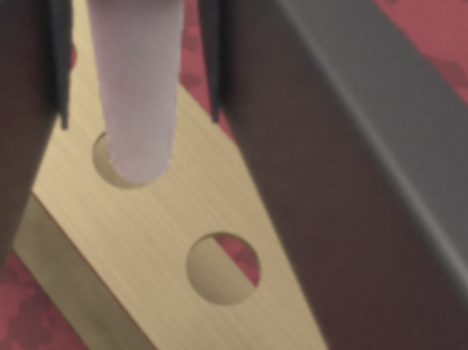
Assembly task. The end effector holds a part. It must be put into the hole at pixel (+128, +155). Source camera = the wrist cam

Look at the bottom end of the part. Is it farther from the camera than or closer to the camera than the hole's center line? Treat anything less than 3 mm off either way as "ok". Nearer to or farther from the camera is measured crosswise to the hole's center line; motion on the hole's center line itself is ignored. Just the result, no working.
closer

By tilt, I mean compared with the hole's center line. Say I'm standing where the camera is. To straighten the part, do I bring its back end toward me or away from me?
Away

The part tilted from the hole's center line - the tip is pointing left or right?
right

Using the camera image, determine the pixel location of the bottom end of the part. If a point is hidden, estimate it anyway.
(141, 152)

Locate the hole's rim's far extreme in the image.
(134, 124)

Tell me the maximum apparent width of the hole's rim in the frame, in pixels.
73 px

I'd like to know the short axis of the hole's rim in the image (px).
65 px

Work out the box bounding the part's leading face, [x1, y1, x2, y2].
[112, 125, 170, 181]

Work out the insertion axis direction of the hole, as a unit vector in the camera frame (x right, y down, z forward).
[-0.13, 0.57, 0.81]

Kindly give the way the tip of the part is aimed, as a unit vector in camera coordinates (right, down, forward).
[-0.03, 0.39, 0.92]

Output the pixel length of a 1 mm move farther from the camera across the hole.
4.5

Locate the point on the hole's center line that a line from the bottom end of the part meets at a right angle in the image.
(141, 85)
